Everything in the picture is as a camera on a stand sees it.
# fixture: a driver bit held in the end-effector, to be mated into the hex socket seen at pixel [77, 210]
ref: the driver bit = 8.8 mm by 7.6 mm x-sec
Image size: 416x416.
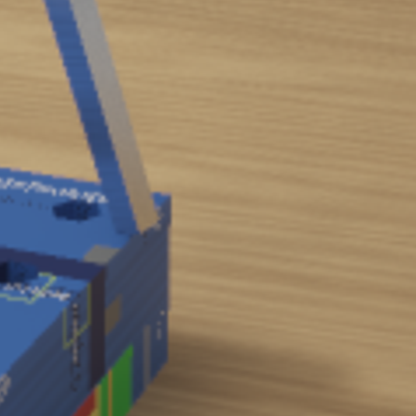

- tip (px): [135, 221]
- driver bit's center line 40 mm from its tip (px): [76, 23]
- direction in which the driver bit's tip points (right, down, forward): [0.19, 0.78, 0.59]
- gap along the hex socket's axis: 1 mm
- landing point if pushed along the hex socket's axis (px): [135, 228]
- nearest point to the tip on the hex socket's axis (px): [76, 203]

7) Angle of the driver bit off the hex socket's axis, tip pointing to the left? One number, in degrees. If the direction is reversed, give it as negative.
-14

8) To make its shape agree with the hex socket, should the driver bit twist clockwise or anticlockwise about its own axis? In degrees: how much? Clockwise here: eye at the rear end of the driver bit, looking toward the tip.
Can't tell exactly from this view: somewhere between 12 deg clockwise and 20 deg anticlockwise. I'd look again from closer, or from another side.

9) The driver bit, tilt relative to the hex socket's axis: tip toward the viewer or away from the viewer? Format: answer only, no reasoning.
away

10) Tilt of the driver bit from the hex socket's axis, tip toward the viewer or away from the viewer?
away

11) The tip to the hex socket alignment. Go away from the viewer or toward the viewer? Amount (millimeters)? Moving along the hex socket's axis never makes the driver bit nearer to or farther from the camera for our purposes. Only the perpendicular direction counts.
away, 8 mm

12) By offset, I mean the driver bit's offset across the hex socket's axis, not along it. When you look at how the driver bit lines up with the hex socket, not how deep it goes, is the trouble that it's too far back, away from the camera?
No
